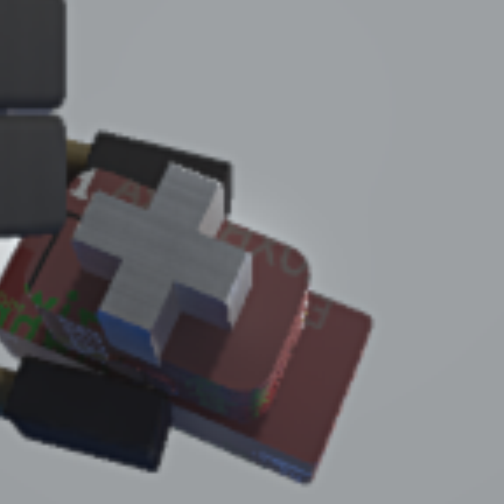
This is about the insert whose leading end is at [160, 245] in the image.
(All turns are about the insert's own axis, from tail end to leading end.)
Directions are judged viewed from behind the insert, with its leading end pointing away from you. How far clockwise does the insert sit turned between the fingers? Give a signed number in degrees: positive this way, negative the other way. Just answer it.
-9
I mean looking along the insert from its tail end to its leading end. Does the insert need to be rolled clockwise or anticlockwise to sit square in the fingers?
Clockwise
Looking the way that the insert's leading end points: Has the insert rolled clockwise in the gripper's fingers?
No
